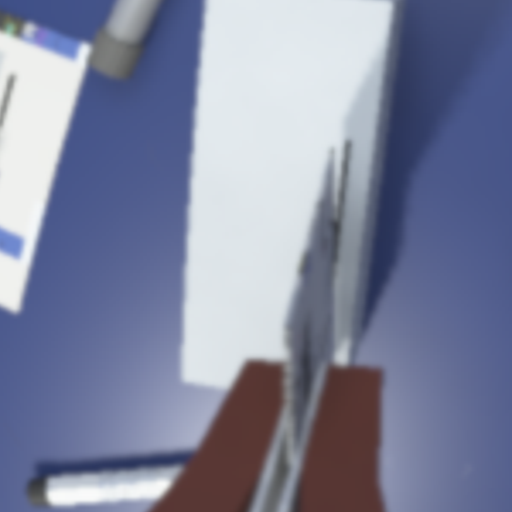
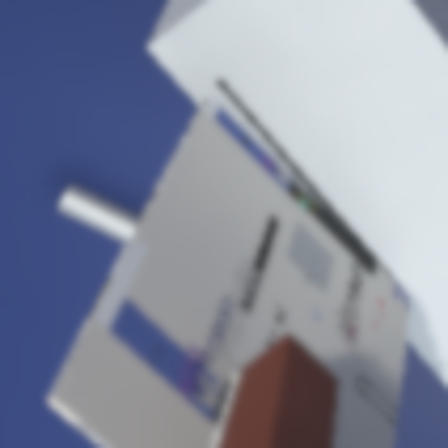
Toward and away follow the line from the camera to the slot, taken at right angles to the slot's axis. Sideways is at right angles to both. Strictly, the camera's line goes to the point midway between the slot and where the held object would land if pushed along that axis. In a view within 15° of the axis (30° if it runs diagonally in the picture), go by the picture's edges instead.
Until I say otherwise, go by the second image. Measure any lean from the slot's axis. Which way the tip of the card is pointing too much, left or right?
It points too much to the right.

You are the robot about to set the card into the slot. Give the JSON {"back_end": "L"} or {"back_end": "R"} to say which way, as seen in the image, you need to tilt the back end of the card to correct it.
{"back_end": "R"}

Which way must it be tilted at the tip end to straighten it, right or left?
left

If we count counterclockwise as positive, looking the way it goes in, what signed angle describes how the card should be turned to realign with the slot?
-5°
